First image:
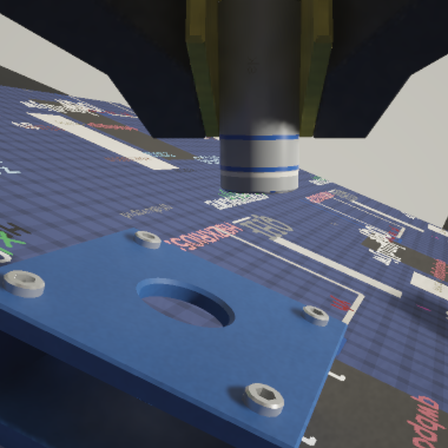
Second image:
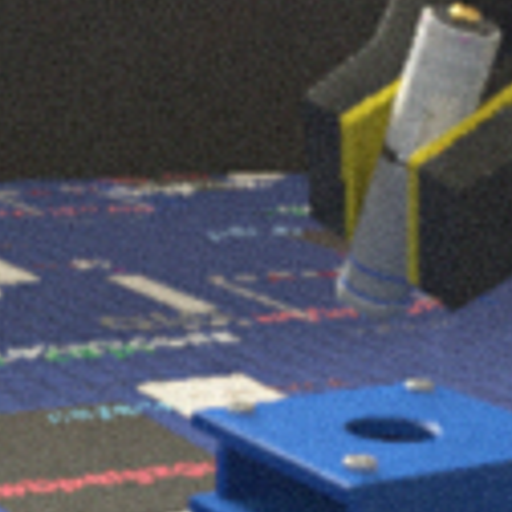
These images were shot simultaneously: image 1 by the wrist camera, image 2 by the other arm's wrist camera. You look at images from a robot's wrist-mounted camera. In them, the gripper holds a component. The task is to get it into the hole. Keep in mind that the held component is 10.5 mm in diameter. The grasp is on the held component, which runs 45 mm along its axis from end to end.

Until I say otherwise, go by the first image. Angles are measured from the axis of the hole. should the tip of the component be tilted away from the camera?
yes

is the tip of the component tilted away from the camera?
no

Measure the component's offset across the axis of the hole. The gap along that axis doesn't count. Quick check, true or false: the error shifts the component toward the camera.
False

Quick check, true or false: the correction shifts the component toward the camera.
True

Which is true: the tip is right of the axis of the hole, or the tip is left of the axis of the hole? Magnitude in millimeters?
right, 4.1 mm

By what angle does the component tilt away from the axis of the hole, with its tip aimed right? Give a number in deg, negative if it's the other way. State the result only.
21

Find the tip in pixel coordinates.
(259, 189)

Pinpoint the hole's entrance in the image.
(186, 301)

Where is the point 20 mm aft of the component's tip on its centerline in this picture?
(259, 30)

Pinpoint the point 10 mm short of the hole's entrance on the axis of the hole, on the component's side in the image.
(209, 237)

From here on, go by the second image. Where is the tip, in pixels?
(370, 303)

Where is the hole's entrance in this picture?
(392, 429)

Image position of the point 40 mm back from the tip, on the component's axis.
(454, 48)

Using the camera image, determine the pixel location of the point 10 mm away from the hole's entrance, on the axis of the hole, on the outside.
(396, 362)

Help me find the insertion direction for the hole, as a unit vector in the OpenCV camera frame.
[-0.04, 0.98, 0.20]

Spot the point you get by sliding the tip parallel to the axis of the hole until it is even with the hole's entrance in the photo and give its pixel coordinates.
(364, 424)

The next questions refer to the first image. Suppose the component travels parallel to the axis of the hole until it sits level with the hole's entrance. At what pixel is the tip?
(215, 307)

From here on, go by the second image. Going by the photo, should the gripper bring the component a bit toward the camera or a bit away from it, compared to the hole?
A bit toward the camera, 1.5 mm.

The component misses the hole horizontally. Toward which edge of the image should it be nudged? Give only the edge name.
right
